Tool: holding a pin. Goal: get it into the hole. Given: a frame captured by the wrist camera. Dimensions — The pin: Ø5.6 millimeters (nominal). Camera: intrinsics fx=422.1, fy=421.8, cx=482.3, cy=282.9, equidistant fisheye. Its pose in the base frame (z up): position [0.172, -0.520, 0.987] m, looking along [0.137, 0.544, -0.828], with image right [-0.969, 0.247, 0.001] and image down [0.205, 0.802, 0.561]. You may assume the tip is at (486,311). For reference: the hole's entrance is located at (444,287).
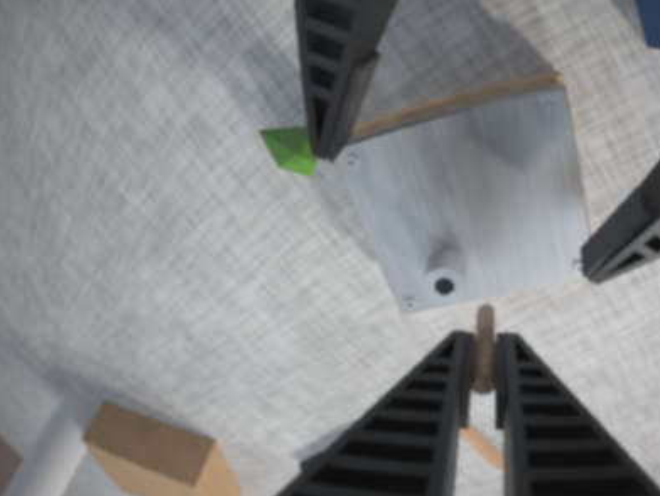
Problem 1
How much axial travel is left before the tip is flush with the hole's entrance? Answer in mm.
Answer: 5.1 mm
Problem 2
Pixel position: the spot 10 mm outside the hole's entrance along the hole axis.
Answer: (441,307)
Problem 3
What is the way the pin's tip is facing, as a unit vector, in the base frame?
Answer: [0.02, 0.18, -0.98]
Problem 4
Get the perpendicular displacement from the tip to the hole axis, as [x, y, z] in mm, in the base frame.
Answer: [10.8, -8.3, 0.0]
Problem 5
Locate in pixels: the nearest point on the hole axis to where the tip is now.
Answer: (442,297)
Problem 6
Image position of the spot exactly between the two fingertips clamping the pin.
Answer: (484,349)
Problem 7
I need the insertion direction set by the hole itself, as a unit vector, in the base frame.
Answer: [0.00, 0.00, -1.00]
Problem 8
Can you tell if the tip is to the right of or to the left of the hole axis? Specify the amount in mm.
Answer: 12.9 mm right
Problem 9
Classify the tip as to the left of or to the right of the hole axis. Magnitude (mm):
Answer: 12.9 mm right
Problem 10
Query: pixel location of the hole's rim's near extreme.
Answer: (444,278)
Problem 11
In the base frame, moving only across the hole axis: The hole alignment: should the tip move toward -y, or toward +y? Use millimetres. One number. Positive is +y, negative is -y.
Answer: -8.3
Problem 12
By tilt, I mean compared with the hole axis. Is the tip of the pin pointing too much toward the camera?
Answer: No
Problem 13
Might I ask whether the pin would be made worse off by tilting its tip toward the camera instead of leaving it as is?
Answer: No
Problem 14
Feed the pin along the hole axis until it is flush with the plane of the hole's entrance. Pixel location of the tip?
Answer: (485,301)
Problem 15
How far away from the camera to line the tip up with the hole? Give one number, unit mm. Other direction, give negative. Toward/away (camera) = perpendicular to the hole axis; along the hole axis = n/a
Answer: -4.5
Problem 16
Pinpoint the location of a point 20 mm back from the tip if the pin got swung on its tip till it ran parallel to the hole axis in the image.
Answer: (486,359)
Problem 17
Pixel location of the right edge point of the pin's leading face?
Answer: (495,312)
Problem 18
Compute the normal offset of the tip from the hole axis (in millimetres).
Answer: 13.6
